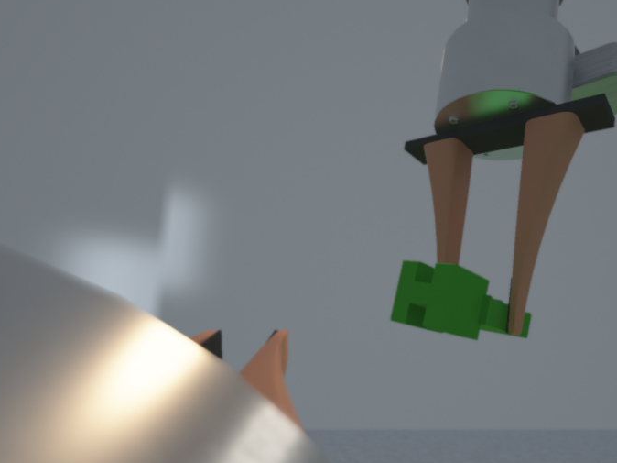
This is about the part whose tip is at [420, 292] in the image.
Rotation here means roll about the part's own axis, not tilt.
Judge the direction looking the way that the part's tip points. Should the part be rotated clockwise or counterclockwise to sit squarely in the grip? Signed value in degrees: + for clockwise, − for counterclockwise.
6
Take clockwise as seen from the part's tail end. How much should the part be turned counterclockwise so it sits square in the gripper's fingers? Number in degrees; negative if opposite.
-6
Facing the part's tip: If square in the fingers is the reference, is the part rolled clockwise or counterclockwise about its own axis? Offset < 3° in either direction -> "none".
Clockwise
